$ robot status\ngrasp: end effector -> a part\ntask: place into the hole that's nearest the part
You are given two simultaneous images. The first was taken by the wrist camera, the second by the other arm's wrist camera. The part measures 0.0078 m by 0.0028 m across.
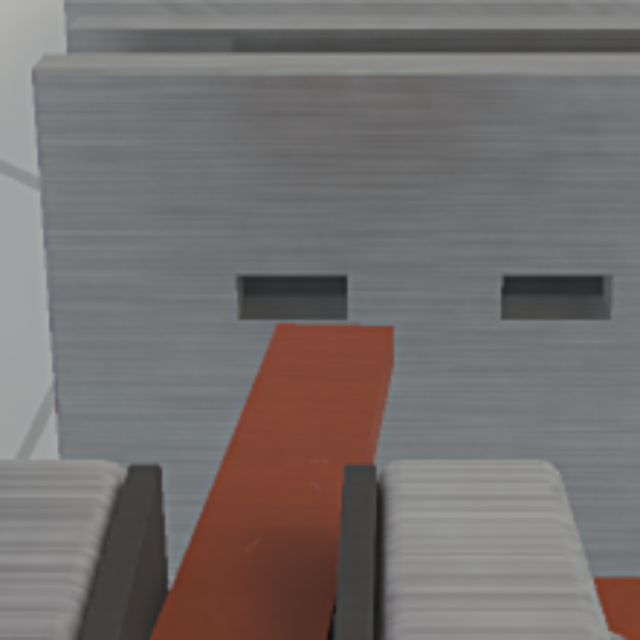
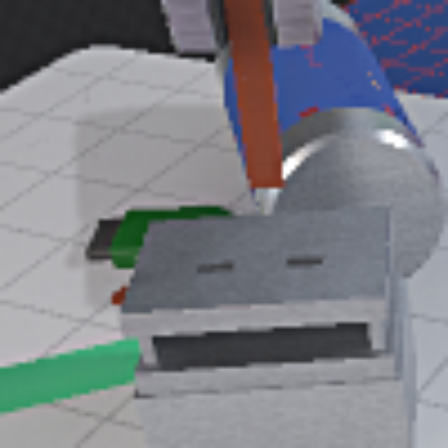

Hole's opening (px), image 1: (292, 297)
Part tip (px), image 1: (335, 343)
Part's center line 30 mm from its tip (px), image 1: (276, 540)
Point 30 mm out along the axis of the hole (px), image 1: (266, 450)
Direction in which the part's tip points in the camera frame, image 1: [0.07, -0.33, 0.94]
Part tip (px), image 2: (267, 185)
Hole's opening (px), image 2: (304, 261)
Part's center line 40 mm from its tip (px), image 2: (246, 11)
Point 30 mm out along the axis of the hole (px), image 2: (283, 146)
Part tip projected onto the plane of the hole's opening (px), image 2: (284, 273)
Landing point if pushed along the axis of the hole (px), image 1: (345, 240)

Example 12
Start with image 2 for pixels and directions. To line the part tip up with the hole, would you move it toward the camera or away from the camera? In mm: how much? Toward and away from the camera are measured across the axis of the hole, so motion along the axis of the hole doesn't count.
Away, 3.9 mm

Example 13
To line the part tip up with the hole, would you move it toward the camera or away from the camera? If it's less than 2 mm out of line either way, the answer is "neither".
Away

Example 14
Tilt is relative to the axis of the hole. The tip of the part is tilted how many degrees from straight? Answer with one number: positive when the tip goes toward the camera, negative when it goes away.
-2°
